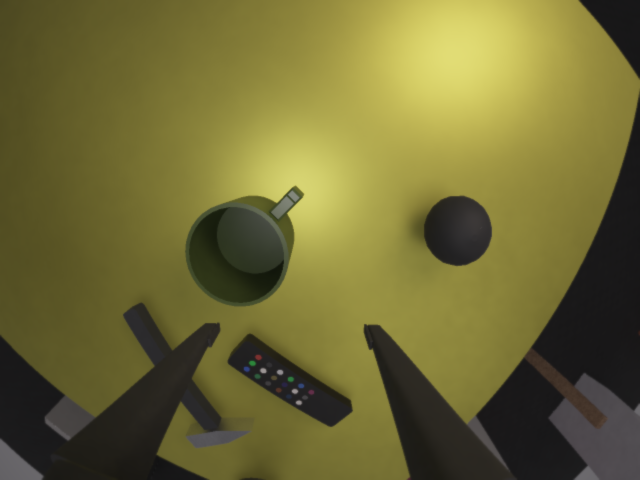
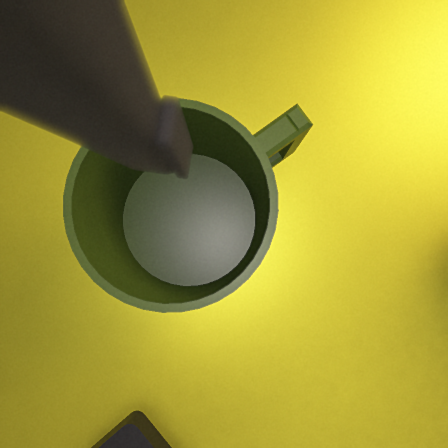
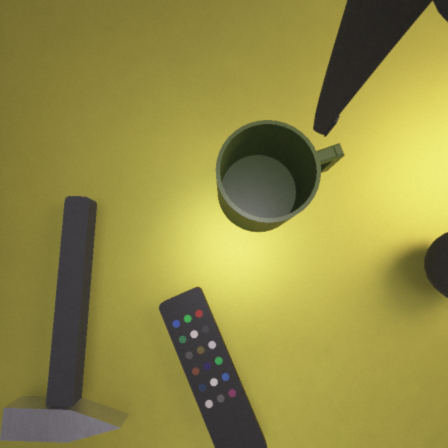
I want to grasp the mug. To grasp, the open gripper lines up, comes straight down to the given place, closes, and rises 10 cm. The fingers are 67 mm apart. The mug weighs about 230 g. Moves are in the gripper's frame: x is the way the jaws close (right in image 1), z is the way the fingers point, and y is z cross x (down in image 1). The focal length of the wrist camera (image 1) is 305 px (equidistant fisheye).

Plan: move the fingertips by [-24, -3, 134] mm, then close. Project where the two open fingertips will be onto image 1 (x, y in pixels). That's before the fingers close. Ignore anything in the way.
[236, 250] and [312, 251]

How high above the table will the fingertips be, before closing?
56 mm

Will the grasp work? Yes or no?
Yes

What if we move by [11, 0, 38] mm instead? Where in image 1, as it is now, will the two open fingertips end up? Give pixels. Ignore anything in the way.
[256, 296] and [371, 296]

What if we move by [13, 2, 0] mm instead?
[247, 330] and [390, 329]

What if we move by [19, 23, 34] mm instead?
[270, 334] and [383, 333]

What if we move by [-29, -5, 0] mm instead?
[163, 313] and [299, 319]

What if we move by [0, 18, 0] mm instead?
[224, 357] and [361, 359]

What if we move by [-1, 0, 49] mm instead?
[240, 289] and [349, 289]

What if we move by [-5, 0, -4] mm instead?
[208, 329] and [354, 332]

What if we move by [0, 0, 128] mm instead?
[262, 255] and [339, 256]
